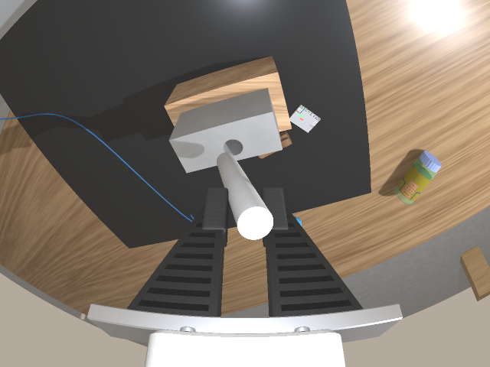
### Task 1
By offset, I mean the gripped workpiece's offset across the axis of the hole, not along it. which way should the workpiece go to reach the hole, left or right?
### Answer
right
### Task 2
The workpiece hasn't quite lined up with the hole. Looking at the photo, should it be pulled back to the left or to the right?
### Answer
It should be pulled back to the right.
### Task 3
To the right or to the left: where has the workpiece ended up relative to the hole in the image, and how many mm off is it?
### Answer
To the left, 4.8 mm
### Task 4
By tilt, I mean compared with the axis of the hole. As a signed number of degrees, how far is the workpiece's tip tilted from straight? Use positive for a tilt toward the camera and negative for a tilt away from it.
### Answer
-25°
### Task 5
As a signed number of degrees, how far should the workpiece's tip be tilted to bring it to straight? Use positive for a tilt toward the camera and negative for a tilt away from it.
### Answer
+25°
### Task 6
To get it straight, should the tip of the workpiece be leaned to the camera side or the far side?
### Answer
Lean it 25° to the camera side.
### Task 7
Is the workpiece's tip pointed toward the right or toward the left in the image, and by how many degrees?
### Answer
Toward the left, 8°
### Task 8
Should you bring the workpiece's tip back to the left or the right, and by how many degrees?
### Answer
The right, 8°
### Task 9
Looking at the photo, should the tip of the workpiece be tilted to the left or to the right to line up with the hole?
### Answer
To the right.
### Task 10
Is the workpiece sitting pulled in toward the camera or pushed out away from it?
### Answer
Pulled in toward the camera, 1.6 mm.
